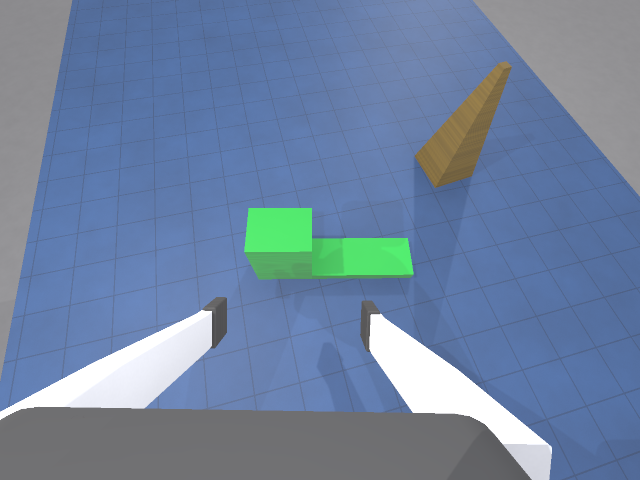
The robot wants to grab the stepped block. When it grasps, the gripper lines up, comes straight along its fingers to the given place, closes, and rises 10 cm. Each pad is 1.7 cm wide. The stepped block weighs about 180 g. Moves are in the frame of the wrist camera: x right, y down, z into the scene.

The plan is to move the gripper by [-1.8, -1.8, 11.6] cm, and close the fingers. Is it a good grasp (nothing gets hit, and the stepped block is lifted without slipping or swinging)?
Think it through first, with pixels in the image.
Open fingertips: [247, 264] and [323, 266]
Their height above the table: 2.6 cm
Way in: clear.
The fingers overlap it by 2.7 cm from their tips.
Width at the pads: 5.4 cm
Once gripped, the pads press on it head-on.
Weight: about 180 g
Center of mass: [301, 249]
The pads can hold that.
Answer: Yes.

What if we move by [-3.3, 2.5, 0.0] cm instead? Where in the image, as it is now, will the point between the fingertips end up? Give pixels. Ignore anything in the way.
[232, 363]

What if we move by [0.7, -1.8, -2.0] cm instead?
[305, 290]
